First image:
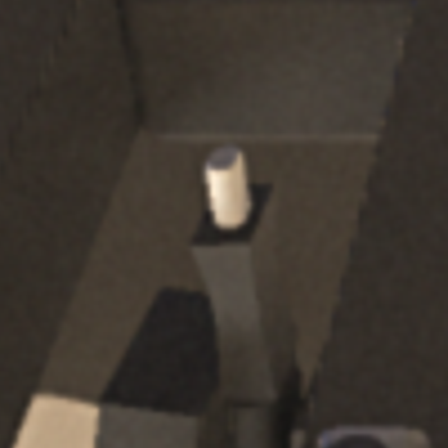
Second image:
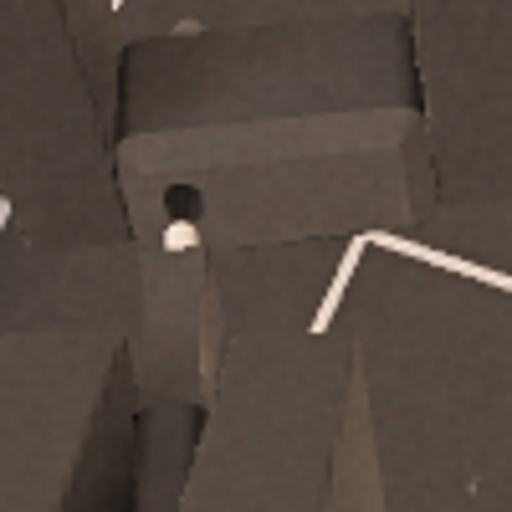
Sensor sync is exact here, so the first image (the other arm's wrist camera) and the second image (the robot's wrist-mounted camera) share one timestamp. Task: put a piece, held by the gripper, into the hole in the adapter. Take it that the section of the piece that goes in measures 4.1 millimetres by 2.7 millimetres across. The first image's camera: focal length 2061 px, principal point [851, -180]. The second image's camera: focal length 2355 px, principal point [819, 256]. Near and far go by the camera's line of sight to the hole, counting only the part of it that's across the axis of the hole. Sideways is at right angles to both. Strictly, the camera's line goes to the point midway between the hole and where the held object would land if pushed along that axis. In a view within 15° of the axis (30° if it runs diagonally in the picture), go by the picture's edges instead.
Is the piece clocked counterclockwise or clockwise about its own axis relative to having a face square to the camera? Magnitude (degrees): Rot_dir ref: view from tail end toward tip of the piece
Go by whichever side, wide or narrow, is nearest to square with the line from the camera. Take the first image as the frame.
Hard to tell from this view: somewhere between 4° counterclockwise and 46° counterclockwise. A closer look or another angle would help.
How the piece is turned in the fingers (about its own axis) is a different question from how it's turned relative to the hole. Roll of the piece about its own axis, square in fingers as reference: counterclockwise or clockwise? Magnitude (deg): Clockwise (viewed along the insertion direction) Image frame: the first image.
Hard to tell from this view: somewhere between 27° clockwise and 7° counterclockwise. I'd look again from closer, or from another side.
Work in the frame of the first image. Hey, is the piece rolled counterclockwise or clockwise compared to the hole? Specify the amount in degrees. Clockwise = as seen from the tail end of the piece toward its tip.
Can't tell exactly from this view: somewhere between 10° clockwise and 23° counterclockwise. I'd look again from closer, or from another side.
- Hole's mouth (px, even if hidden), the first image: [216, 117]
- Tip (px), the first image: [223, 158]
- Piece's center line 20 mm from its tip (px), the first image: [253, 330]
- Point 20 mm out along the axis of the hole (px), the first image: [246, 292]
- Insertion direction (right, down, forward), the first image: [0.00, -0.89, -0.45]
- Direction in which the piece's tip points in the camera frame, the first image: [-0.01, -0.89, -0.45]
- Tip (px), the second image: [183, 240]
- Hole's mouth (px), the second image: [184, 203]
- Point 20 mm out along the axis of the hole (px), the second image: [180, 367]
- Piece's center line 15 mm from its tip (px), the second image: [181, 364]
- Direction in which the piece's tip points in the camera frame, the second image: [-0.18, -0.67, 0.72]
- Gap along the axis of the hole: 4.6 mm
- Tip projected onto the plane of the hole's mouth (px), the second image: [184, 204]
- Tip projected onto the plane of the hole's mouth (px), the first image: [216, 116]
